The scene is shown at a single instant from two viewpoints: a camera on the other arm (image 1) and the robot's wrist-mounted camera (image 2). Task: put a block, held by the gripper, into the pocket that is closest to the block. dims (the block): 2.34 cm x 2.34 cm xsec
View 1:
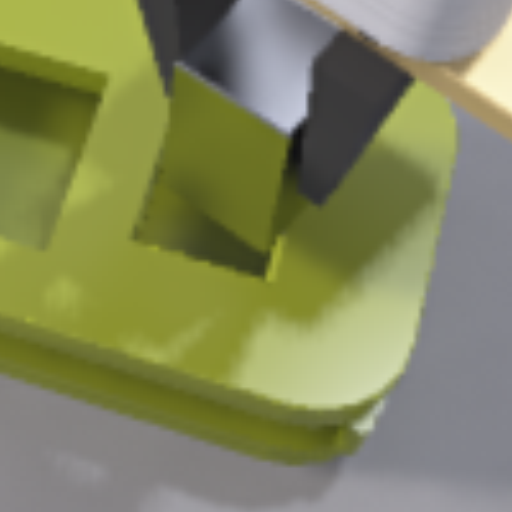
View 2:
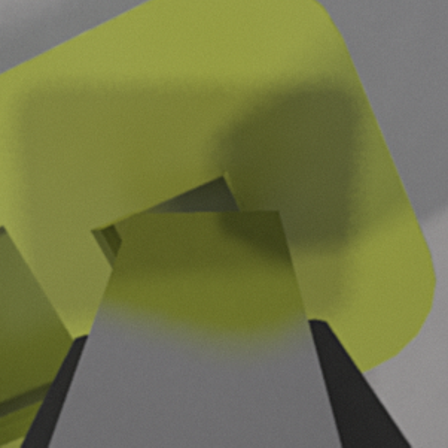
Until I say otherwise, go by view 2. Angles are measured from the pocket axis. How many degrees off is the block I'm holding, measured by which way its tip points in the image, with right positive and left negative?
3°

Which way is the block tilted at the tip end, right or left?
Right

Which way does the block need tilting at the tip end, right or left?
Left

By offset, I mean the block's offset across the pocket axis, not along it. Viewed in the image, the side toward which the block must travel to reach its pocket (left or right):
Left

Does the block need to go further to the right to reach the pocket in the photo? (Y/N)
N

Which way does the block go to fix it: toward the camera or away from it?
Away from the camera, 3.5 mm.

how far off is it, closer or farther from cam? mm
closer, 3.5 mm

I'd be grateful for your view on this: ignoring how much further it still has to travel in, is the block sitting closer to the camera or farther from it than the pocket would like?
closer

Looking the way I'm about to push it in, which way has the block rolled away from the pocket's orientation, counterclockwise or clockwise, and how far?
Clockwise, 22°.

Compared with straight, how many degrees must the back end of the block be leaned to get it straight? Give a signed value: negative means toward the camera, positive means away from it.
-2°

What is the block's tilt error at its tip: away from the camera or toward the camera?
The tip is off by 2° toward the camera.
